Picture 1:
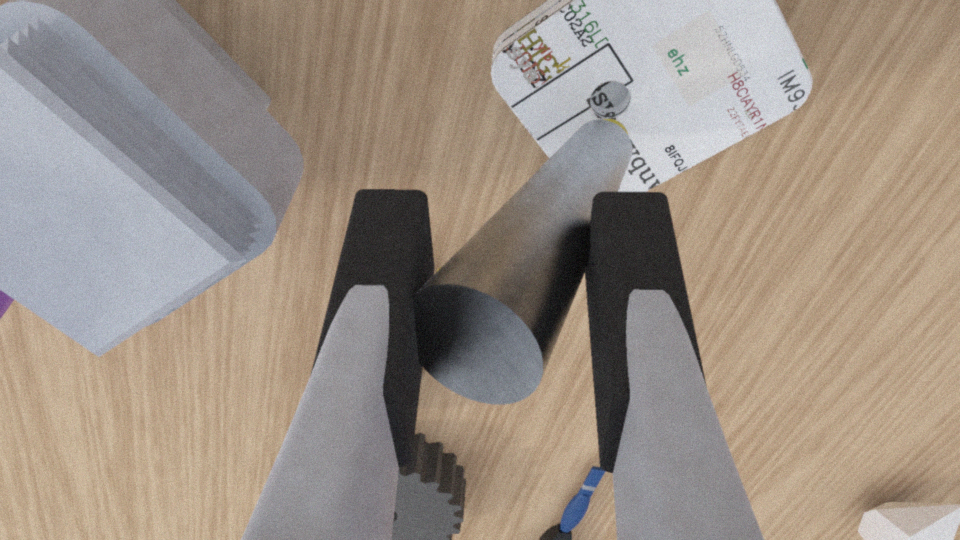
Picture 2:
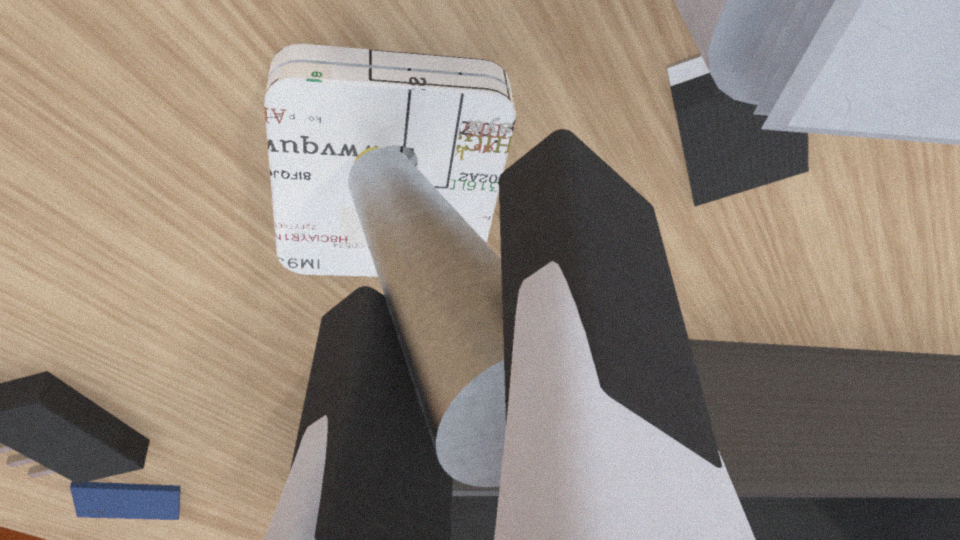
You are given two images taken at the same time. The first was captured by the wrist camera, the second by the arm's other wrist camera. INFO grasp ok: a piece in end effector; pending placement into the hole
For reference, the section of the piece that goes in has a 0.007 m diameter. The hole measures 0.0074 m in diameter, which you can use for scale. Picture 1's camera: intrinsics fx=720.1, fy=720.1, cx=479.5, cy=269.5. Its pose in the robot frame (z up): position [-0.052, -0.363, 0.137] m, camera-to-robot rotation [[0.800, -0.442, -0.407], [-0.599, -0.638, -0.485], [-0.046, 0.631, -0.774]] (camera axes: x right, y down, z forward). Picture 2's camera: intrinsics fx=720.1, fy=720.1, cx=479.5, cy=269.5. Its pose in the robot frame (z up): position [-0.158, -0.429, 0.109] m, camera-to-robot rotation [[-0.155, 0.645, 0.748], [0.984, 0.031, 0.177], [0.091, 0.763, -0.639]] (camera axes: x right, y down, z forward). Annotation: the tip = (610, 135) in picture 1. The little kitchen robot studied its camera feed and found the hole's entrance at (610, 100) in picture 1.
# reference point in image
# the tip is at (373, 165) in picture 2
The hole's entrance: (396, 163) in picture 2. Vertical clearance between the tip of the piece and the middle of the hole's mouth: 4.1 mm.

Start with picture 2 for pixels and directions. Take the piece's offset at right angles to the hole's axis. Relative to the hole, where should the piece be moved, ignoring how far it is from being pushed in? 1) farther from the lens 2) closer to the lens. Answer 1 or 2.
1
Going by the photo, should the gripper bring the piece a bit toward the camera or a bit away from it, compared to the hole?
A bit away from the camera, 3 mm.
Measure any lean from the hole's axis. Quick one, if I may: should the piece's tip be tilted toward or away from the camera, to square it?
Toward
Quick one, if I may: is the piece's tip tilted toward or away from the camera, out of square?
Away
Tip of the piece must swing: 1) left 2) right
2
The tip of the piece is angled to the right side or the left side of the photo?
It is angled to the left side.
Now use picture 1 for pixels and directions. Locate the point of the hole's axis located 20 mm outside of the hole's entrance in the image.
(622, 156)
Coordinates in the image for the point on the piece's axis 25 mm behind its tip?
(566, 202)
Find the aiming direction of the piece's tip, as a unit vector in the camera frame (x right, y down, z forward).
[0.41, -0.56, 0.72]
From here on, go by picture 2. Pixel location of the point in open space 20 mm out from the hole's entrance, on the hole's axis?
(398, 248)
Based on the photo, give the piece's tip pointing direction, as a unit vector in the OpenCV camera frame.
[-0.36, -0.53, 0.76]
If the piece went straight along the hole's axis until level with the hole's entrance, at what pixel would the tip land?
(373, 149)
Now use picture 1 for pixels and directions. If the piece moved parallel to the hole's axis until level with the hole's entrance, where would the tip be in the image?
(608, 125)
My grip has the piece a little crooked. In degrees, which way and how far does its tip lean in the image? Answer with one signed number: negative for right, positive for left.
-20.3°
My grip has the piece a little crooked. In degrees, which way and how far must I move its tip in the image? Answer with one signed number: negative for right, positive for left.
20.3°
